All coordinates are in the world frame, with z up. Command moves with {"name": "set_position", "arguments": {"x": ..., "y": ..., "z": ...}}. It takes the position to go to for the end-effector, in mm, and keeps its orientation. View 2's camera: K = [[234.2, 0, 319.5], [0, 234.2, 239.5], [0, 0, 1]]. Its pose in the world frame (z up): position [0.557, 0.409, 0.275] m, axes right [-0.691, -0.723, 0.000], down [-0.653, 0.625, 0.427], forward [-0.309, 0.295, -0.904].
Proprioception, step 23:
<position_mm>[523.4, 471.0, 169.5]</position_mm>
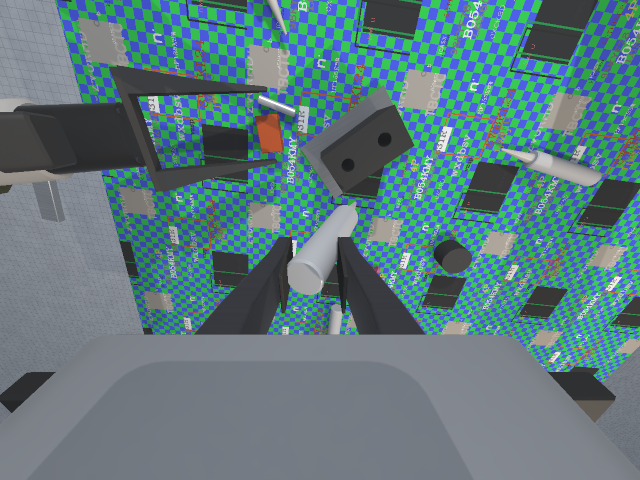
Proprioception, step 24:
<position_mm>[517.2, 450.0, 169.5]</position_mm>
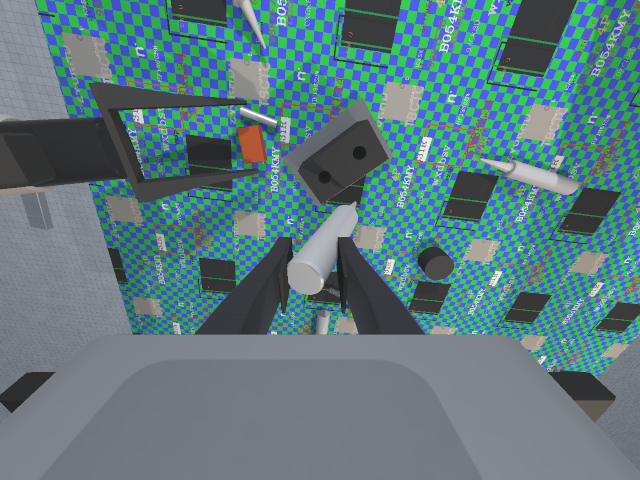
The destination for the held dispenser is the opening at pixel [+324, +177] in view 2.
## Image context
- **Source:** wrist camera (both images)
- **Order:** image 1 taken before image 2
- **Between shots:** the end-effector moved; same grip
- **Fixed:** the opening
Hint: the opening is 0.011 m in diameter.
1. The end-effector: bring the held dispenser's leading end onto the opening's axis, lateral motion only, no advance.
{"name": "set_position", "arguments": {"x": 548.1, "y": 455.9, "z": 169.5}}
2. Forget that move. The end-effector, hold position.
{"name": "set_position", "arguments": {"x": 517.2, "y": 450.0, "z": 169.5}}
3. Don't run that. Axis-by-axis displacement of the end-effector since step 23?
[-6.2, -21.0, 0.0]
